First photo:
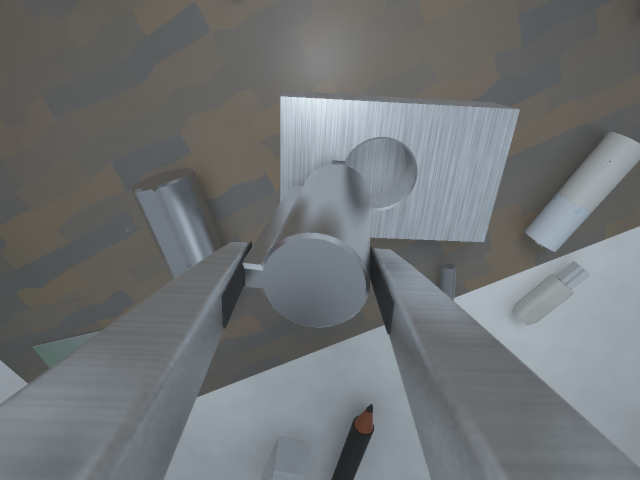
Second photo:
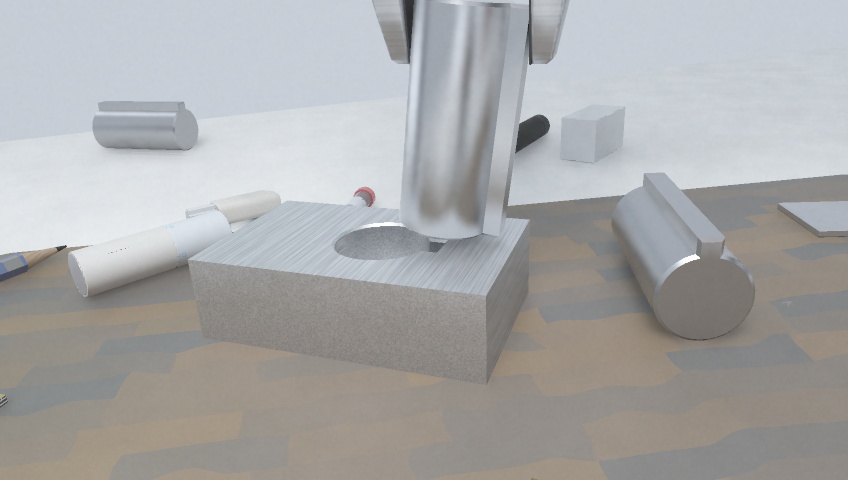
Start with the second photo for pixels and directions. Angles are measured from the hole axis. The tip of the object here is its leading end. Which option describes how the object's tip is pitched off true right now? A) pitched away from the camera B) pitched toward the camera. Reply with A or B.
A

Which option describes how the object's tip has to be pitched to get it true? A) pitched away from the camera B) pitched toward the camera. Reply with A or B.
B

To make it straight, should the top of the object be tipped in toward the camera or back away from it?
It should be tipped 3 degrees back away from the camera.

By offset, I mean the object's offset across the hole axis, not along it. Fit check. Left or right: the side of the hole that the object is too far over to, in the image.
Right

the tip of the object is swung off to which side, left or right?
left

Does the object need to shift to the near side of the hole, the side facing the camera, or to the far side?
near
